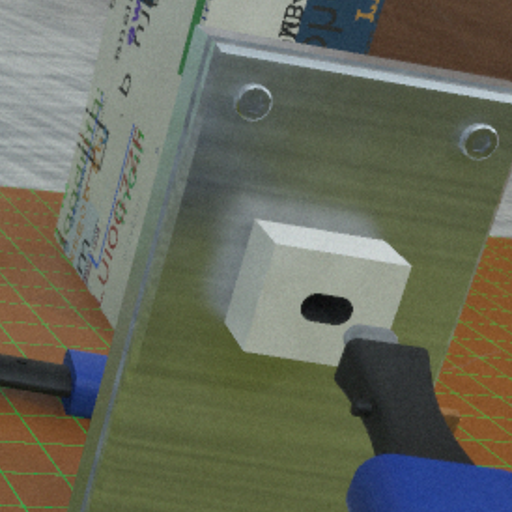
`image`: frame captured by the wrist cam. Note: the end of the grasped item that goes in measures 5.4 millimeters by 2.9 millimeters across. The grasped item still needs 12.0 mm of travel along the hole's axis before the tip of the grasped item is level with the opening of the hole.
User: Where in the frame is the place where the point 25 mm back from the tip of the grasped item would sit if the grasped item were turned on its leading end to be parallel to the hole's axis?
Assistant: x=466, y=448

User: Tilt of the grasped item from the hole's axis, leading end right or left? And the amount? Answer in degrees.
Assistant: Right, 5°

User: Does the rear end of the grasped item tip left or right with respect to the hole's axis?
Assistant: Left

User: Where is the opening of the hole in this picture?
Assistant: x=326, y=309

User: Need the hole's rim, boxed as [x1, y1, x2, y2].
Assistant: [300, 293, 352, 325]

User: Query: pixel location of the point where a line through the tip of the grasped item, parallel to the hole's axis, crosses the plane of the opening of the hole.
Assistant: x=332, y=295

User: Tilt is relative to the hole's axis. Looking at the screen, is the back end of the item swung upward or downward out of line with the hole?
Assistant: downward

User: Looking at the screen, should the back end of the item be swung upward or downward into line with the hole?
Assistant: upward

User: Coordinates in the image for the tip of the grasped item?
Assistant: x=369, y=337

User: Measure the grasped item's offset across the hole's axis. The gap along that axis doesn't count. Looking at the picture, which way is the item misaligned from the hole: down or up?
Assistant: Up

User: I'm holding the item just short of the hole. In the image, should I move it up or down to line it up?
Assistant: down

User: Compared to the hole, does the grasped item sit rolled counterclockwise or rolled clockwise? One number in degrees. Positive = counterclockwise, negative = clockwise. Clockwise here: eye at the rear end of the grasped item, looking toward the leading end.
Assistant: 3

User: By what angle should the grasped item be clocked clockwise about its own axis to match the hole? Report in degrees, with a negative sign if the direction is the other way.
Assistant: 3

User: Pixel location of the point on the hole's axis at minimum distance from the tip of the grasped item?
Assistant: x=363, y=352
